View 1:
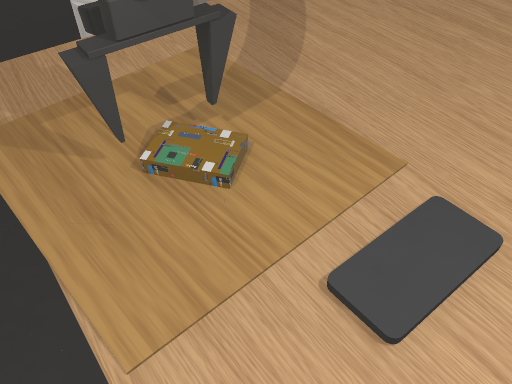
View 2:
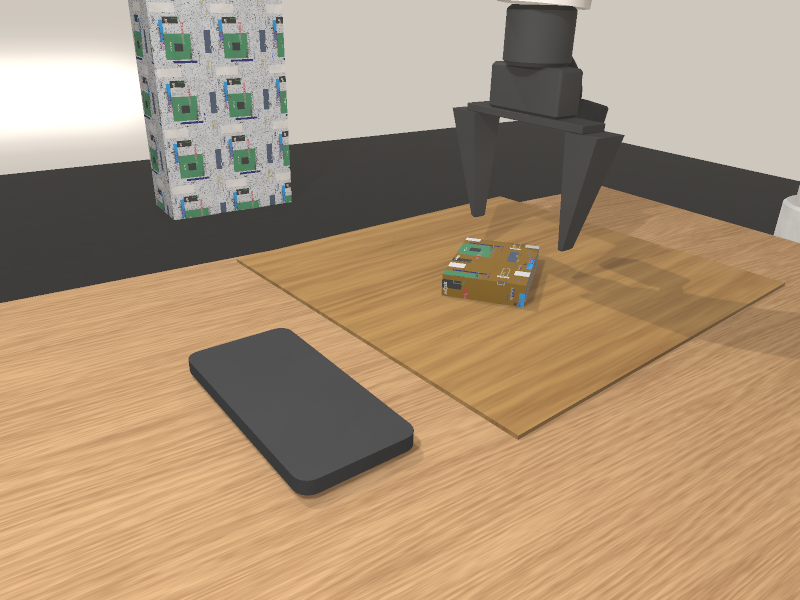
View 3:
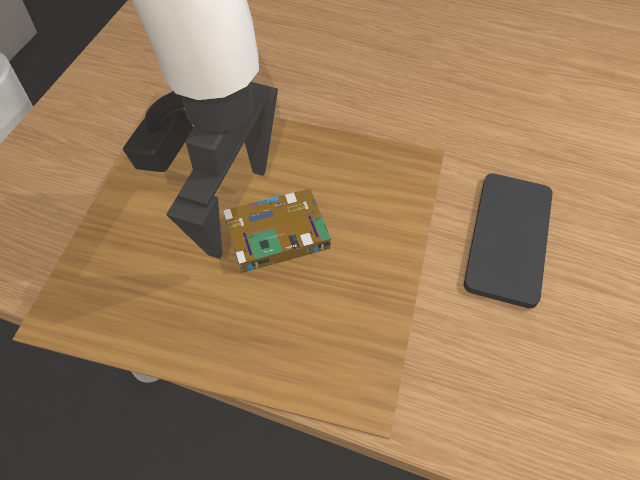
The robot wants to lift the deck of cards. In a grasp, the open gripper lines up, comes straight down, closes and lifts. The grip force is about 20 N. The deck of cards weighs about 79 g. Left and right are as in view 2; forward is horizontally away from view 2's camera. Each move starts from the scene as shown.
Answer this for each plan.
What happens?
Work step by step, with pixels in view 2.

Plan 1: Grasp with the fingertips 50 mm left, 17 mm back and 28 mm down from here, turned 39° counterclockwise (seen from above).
Open fingertips: (401, 262) and (516, 277)
Their height above the table: 4 mm
Way in: a finger hits the deck of cards at (519, 259).
Answer: A finger hits the deck of cards on the way in.

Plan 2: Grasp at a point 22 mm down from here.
Open fingertips: (477, 240) and (559, 275)
Their height above the table: 10 mm
Way in: clear.
The fingers overlap it by 7 mm from their tips.
They meet a corner or a slope.
That's too steep for friction to hold.
Answer: It slips out as the fingers close.

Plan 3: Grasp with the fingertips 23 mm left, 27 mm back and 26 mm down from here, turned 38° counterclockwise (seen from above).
Open fingertips: (434, 264) and (553, 279)
Their height above the table: 7 mm
Way in: clear.
The fingers overlap it by 11 mm from their tips.
Width at the pads: 62 mm
Once gripped, the pads press on it head-on.
Weight: about 79 g
Center of mass: (492, 269), 1 mm horizontally from the middle of where it's gripped
The pads can hold that.
Answer: It's held firmly, and lifts cleanly.
